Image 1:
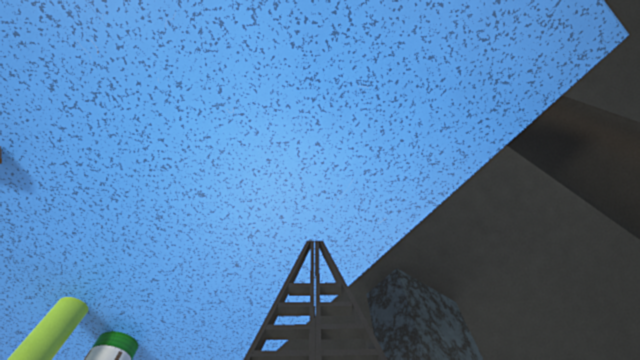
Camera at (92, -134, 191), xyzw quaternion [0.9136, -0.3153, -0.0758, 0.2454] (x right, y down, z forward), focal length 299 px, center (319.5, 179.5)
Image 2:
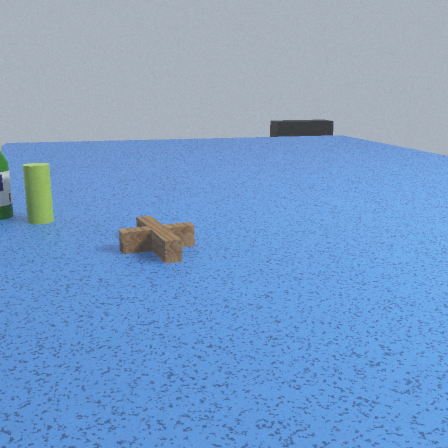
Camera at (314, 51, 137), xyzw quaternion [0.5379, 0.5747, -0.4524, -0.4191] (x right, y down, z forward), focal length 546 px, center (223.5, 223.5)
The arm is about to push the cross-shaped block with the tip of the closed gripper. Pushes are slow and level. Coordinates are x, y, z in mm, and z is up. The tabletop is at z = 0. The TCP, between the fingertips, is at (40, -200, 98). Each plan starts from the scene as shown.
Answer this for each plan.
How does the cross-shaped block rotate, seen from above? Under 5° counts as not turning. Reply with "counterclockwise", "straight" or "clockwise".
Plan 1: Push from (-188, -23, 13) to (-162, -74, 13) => counterclockwise
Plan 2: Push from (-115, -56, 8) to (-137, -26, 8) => counterclockwise
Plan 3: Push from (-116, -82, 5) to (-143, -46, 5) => straight
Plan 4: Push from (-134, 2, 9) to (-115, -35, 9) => clockwise
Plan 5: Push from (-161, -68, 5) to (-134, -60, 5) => counterclockwise
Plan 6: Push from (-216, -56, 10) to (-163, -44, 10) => counterclockwise
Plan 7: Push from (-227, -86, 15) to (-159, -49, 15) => straight
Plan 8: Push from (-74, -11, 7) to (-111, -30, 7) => straight
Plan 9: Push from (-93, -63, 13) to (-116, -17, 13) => counterclockwise
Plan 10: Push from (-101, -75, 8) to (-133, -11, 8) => counterclockwise
